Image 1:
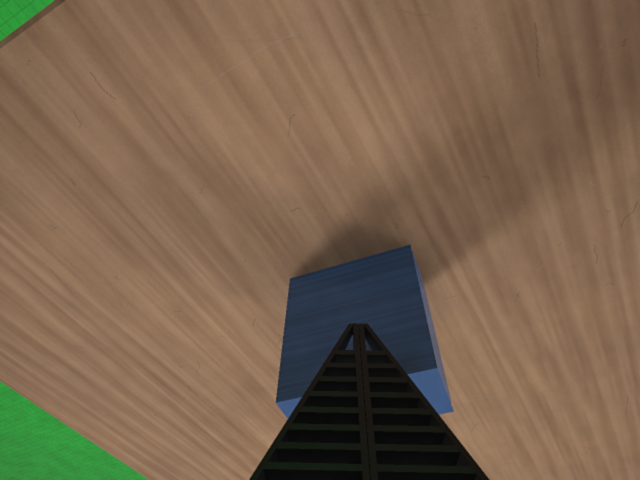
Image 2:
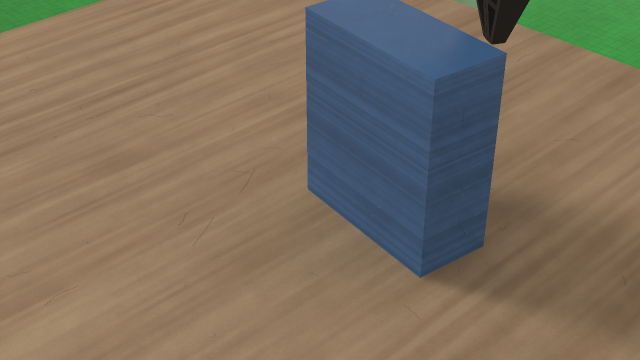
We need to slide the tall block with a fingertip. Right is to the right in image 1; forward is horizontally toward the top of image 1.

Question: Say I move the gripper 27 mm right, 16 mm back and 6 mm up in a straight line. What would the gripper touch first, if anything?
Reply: The tall block
